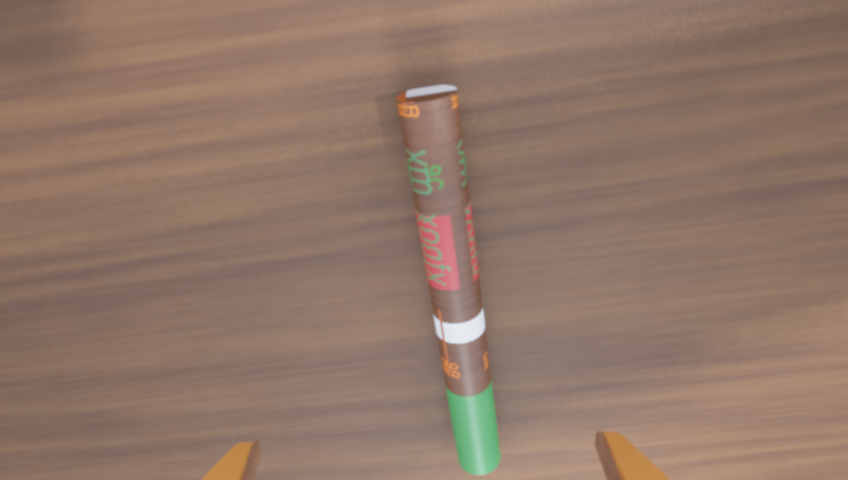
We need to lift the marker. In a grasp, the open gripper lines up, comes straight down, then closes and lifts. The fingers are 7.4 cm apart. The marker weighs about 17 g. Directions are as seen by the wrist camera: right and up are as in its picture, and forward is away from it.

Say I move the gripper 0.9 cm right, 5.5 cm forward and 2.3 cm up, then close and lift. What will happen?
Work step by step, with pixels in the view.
Open fingertips: (341, 310) and (570, 304)
Their height above the table: 0.7 cm
Way in: clear.
The fingers overlap it by 0.9 cm from their tips.
Width at the pads: 1.6 cm
Once gripped, the pads press on it about 5° from head-on.
Weight: about 17 g
Center of mass: (458, 311), 0.1 cm horizontally from the middle of where it's gripped
The pads can hold that.
Answer: It's held firmly, and lifts cleanly.

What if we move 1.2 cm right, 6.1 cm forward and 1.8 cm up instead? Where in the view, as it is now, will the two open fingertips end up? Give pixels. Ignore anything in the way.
(351, 323) and (572, 317)

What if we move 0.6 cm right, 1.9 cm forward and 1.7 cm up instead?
(307, 353) and (595, 345)

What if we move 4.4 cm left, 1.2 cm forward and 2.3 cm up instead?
(96, 335) and (400, 326)
